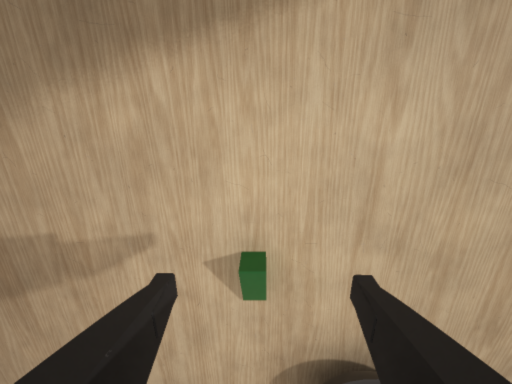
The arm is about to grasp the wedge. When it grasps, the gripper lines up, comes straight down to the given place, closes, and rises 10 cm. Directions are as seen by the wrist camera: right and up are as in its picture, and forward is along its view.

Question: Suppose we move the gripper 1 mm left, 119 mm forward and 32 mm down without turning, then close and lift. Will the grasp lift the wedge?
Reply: Yes.
